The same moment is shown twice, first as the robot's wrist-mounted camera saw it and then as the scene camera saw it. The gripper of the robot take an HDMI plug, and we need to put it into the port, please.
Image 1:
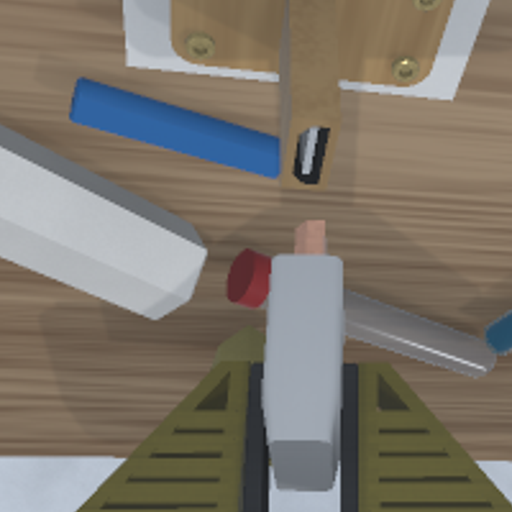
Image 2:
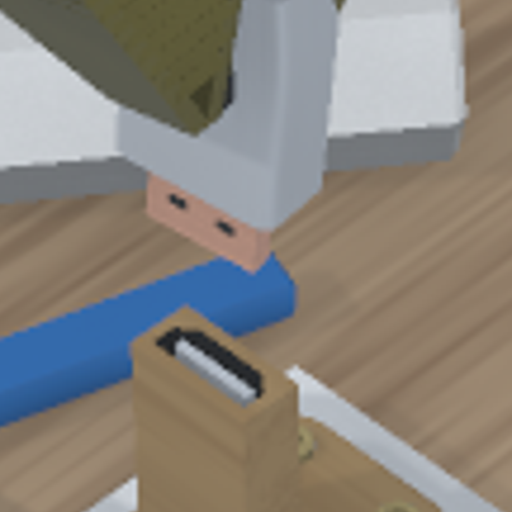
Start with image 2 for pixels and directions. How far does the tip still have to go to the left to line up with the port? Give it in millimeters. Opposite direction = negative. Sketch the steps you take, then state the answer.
Tip at (212, 234), port at (214, 363)
Gap along the axis ≈ 18.5 mm
Pushed straight in, it lands at (215, 363)
Its miss has a component of 1.2 px to the right
Scale that way ≈ 9.47 px/mm
Offset = 1.2 / 9.47 = 0.1 mm
So: +0.1
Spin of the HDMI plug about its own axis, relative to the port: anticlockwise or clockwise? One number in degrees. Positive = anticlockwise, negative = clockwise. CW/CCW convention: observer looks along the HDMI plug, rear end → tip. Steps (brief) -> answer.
Across its tip, its midline runs from (158, 204) to (265, 263)
Matched to the port, that would run from (166, 199) to (258, 269)
So it's rolled about 10° anticlockwise
So: +10
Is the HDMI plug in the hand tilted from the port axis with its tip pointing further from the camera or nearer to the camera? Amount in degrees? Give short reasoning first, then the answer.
If it were straight, the HDMI plug would be seen about 47° from end-on
It's seen about 48° from end-on
Its rear end leans 48 - 47 = 1° further from the camera, so its tip points nearer to the camera
So: 1° nearer
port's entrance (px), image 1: (309, 156)
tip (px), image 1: (312, 247)
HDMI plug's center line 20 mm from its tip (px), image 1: (307, 355)
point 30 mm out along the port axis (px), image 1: (314, 310)
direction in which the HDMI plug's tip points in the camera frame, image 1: [-0.01, -0.87, 0.50]
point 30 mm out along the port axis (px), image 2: (208, 151)
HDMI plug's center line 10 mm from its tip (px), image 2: (218, 162)
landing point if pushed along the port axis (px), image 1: (309, 155)
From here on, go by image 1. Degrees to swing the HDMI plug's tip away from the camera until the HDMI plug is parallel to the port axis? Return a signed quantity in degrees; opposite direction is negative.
-4
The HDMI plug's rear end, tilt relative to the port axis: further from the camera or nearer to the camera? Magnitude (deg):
4° nearer
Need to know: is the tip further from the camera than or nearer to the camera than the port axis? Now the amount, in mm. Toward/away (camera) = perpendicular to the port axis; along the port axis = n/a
0.1 mm nearer
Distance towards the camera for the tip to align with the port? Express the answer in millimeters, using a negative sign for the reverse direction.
-0.1
